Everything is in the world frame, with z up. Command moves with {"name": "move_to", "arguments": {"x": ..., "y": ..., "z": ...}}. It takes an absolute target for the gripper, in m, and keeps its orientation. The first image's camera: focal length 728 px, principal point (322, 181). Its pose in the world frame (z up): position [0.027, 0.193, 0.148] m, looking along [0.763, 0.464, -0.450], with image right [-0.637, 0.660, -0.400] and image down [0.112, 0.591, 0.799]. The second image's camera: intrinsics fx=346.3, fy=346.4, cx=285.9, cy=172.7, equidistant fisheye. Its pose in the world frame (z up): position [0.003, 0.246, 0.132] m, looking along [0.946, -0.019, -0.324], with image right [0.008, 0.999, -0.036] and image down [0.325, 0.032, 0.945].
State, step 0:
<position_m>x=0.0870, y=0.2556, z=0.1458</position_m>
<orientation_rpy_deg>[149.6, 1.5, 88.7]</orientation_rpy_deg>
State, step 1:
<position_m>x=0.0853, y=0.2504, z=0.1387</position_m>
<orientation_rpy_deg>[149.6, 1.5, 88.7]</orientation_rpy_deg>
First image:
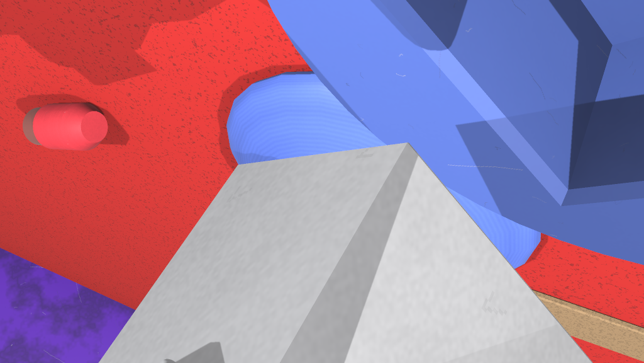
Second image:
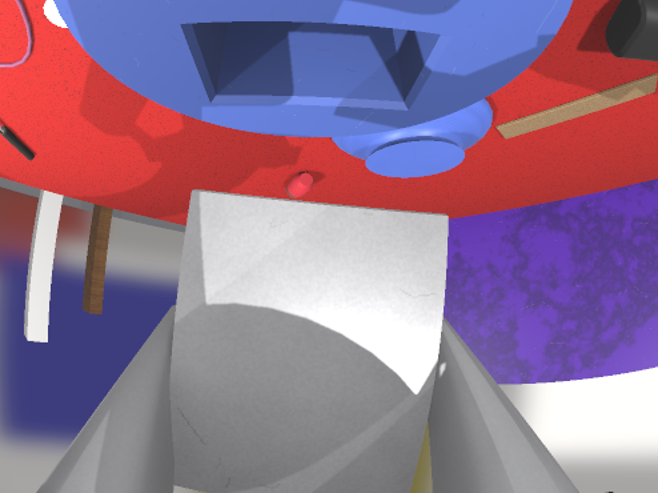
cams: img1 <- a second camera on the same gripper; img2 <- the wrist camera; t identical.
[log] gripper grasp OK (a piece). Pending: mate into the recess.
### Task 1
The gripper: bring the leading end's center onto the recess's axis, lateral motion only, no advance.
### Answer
{"name": "move_to", "arguments": {"x": 0.0806, "y": 0.2491, "z": 0.1387}}

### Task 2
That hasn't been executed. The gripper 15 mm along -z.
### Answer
{"name": "move_to", "arguments": {"x": 0.0853, "y": 0.2504, "z": 0.1237}}
